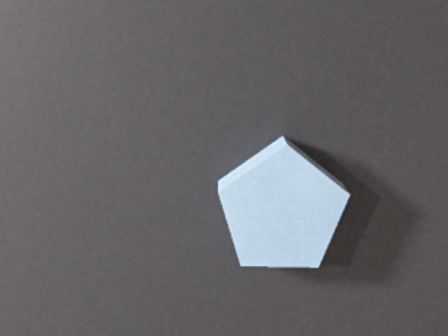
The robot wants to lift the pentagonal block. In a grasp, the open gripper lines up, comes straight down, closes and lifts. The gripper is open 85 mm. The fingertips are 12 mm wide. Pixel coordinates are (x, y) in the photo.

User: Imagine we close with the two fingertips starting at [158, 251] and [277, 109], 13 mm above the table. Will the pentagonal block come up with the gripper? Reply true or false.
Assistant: false
